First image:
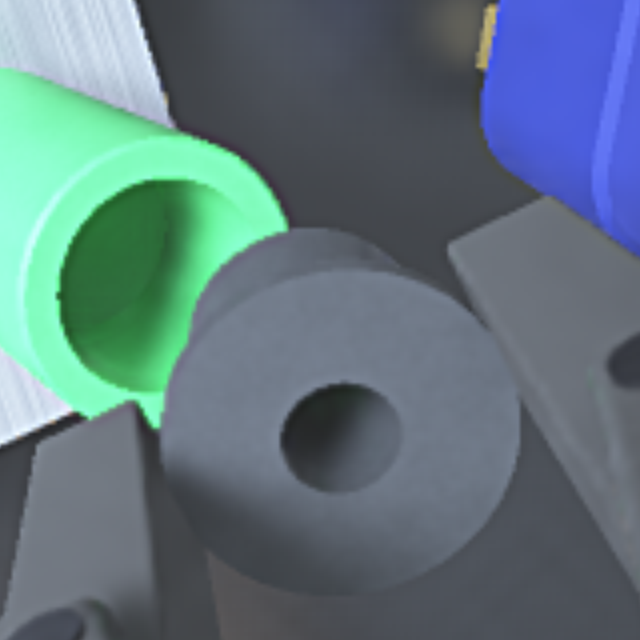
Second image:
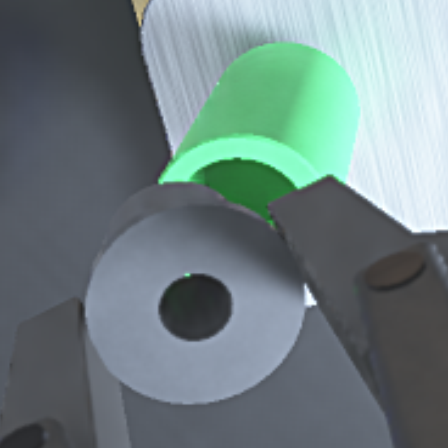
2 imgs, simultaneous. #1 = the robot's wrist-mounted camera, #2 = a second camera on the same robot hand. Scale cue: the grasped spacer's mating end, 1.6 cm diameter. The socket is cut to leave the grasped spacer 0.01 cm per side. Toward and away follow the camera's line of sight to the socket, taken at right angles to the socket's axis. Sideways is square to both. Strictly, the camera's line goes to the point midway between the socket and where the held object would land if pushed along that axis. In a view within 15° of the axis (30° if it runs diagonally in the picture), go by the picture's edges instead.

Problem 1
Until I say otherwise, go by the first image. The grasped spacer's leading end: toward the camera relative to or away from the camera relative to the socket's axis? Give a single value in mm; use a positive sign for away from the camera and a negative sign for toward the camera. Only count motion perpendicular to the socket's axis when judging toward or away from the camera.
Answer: 5
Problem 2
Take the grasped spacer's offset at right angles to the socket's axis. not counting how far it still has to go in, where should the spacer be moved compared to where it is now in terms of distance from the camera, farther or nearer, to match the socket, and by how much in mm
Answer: nearer, 5 mm
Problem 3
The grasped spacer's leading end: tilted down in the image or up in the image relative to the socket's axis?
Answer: Up
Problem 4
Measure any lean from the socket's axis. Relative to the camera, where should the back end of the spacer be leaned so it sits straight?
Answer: Away from the camera
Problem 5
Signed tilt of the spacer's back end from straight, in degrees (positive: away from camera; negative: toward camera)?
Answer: -14°
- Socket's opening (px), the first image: (161, 286)
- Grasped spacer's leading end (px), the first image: (305, 338)
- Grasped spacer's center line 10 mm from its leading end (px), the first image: (326, 398)
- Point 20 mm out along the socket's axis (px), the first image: (286, 361)
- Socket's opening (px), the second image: (240, 220)
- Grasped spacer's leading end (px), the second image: (174, 248)
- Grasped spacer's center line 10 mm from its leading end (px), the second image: (187, 283)
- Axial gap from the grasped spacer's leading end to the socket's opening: 12 mm
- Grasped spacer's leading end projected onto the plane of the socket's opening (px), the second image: (196, 205)
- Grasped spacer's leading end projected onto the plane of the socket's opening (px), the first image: (229, 296)
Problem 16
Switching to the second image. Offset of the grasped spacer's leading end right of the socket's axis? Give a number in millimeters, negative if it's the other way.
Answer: -6
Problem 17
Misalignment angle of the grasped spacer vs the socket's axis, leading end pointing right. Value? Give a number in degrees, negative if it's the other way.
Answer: -17
